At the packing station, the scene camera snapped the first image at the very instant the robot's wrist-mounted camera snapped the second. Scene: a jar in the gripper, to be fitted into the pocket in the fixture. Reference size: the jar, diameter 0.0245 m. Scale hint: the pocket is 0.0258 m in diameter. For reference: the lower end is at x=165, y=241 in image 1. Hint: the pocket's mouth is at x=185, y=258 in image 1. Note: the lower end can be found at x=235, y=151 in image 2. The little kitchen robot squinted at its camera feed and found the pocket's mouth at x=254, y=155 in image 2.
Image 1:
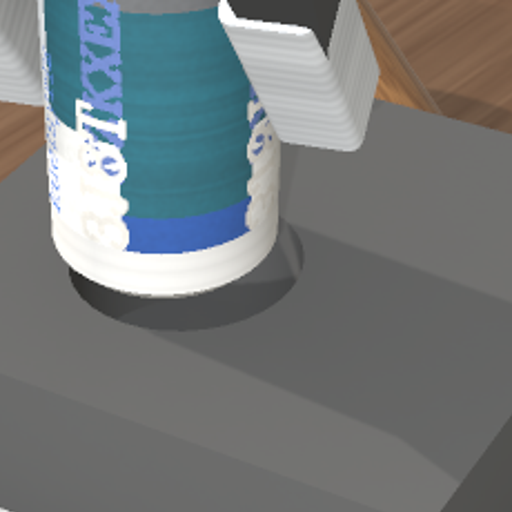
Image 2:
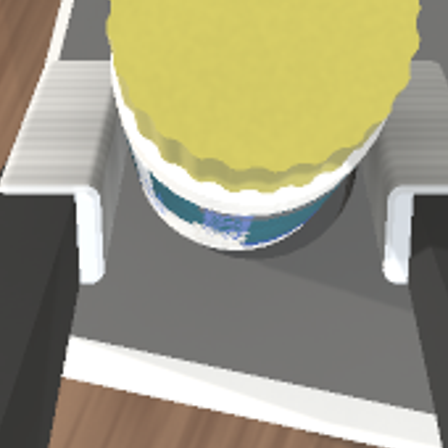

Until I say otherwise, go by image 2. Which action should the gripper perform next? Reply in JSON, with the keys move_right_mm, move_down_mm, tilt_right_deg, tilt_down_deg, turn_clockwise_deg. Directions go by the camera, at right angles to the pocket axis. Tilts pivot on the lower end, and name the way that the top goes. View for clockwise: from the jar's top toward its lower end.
{"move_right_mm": 2.4, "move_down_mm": 0.1, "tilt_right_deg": -2, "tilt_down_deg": 0, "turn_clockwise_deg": 0}
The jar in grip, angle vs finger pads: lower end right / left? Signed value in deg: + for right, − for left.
-2
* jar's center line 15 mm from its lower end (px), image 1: x=163, y=123
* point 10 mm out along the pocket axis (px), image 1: x=181, y=181
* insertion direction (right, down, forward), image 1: [0.06, 0.73, 0.69]
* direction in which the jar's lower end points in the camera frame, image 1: [0.02, 0.72, 0.69]
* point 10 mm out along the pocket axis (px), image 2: x=255, y=141
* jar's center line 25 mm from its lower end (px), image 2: x=243, y=111
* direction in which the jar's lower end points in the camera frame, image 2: [-0.04, 0.25, 0.97]
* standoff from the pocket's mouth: 1.7 mm
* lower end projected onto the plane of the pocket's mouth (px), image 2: x=235, y=153
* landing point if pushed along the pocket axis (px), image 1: x=165, y=254
